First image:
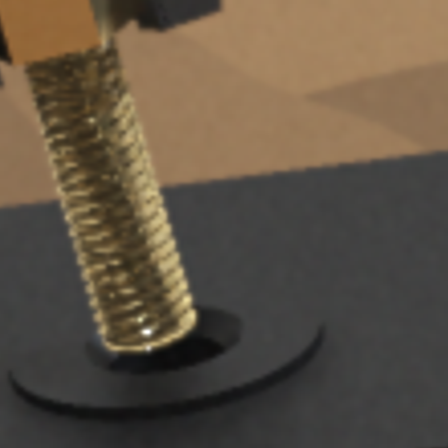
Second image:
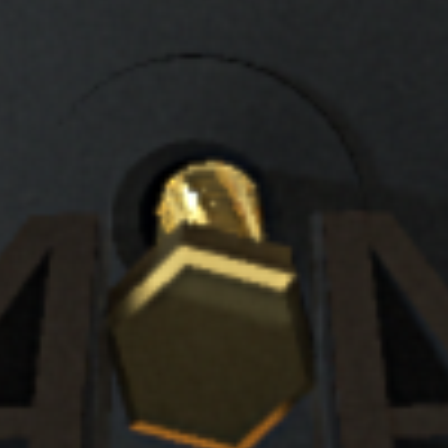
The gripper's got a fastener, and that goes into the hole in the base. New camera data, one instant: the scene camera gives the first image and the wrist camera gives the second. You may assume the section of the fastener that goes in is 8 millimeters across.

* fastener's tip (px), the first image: (150, 334)
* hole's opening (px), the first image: (164, 339)
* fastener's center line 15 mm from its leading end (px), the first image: (101, 166)
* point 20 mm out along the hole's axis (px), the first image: (127, 112)
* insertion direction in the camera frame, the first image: [0.16, 0.90, 0.41]
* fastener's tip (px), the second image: (211, 211)
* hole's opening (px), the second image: (196, 224)
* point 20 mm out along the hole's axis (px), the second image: (163, 291)
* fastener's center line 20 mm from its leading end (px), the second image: (211, 289)
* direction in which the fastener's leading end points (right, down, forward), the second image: [0.00, -0.25, 0.97]
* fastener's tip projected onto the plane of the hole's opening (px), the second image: (213, 207)
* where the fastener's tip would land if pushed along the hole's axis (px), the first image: (153, 349)
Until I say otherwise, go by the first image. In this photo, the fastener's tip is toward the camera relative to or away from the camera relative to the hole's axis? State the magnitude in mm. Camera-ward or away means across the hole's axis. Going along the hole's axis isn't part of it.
1.6 mm toward
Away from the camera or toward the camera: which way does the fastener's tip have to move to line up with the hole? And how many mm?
1.6 mm away
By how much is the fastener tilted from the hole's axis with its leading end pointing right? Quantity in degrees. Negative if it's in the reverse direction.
7
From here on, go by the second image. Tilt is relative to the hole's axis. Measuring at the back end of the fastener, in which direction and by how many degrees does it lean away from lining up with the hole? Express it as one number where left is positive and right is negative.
-6°
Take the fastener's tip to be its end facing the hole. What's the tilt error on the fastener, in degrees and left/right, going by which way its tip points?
6° left
